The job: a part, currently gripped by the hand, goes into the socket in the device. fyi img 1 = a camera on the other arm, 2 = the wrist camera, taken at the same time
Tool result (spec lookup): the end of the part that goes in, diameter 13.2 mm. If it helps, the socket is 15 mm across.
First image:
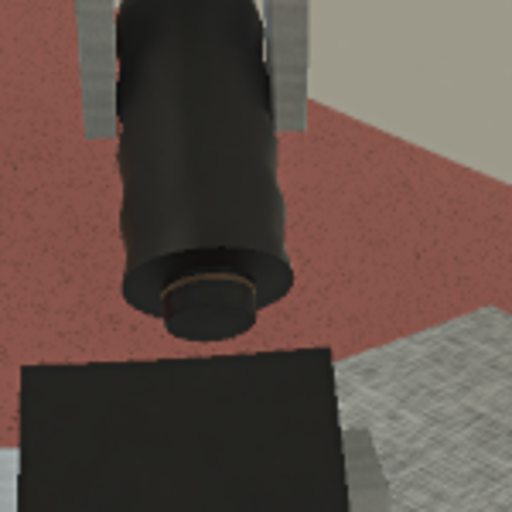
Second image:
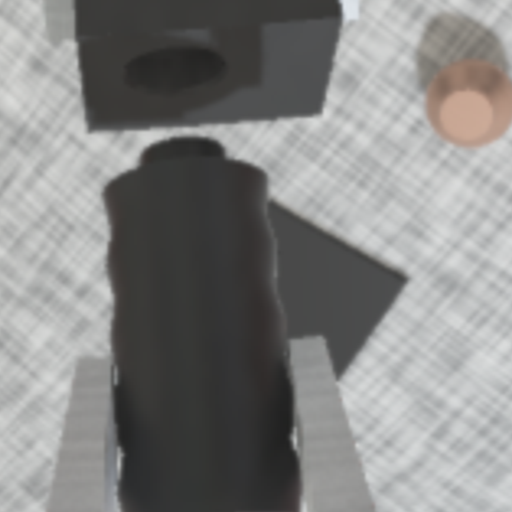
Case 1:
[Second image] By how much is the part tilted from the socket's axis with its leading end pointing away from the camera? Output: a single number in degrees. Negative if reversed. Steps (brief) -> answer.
If it were straight, the part would be seen about 66° from end-on
It's seen about 66° from end-on
Its rear end leans 66 - 66 = 0°
Final answer: 0
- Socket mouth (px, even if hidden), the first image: (217,393)
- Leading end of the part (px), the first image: (210,324)
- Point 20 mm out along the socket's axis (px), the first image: (208,267)
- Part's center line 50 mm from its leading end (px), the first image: (189,47)
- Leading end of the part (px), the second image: (182,152)
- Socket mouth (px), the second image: (175,72)
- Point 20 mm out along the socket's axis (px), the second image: (185,191)
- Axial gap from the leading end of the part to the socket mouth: 12.3 mm
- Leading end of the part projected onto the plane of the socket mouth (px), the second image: (176,81)
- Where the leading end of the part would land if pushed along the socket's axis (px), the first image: (215,402)
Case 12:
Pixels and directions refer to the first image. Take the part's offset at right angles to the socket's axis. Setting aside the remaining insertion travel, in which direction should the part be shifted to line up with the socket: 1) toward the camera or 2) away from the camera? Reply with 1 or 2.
1
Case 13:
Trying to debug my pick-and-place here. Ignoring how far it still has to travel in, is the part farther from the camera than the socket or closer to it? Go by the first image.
Farther
